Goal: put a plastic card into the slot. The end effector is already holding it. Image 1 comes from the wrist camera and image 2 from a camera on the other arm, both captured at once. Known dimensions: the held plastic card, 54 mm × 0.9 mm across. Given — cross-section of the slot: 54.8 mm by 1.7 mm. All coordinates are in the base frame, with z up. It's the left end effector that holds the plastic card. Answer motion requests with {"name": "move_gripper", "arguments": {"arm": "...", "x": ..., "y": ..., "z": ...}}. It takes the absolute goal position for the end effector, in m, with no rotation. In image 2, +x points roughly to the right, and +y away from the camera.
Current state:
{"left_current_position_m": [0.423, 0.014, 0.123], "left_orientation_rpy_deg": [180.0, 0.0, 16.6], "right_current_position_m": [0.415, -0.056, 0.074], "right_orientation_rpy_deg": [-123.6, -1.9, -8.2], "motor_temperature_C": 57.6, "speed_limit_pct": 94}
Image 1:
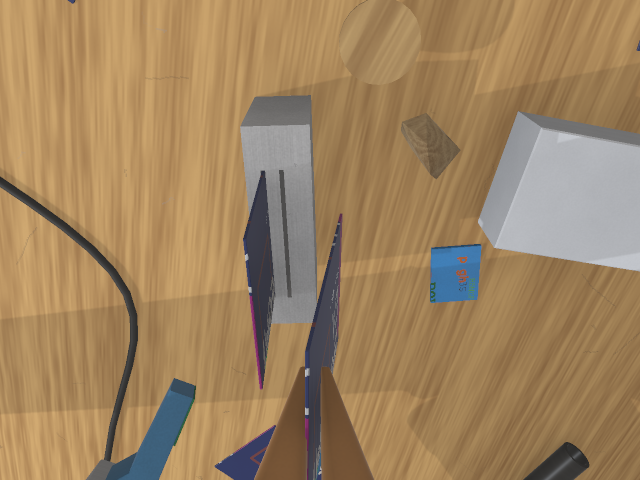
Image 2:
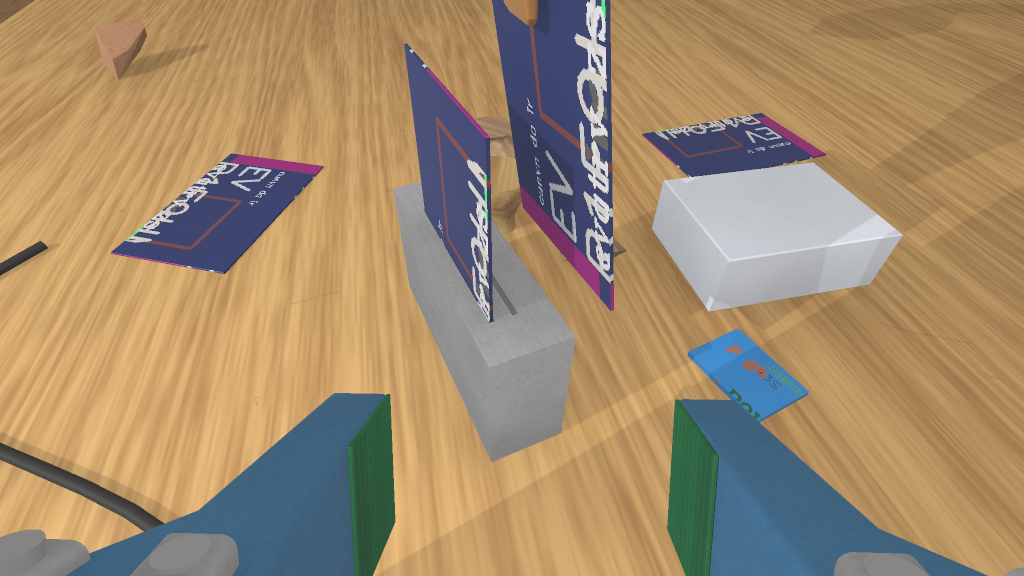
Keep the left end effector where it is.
{"name": "move_gripper", "arguments": {"arm": "left", "x": 0.423, "y": 0.014, "z": 0.123}}
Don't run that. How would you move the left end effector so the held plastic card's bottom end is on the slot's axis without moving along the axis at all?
{"name": "move_gripper", "arguments": {"arm": "left", "x": 0.399, "y": 0.023, "z": 0.123}}
